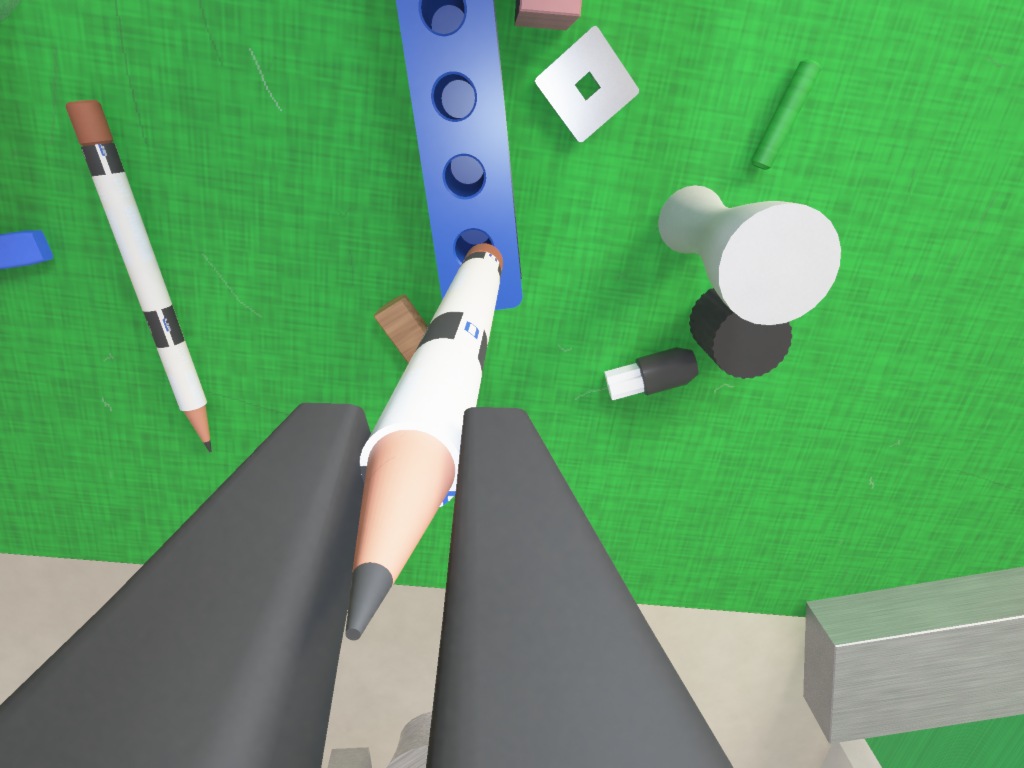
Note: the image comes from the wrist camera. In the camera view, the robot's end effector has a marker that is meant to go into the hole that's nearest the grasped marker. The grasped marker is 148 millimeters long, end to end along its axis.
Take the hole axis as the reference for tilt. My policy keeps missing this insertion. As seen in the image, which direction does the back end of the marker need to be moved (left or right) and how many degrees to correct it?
Right, 3.6 degrees
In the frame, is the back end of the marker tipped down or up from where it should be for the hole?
up
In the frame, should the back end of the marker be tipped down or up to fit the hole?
down
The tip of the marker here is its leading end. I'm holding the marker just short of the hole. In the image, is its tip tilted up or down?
Down
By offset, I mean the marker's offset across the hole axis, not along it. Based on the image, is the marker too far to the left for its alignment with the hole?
No
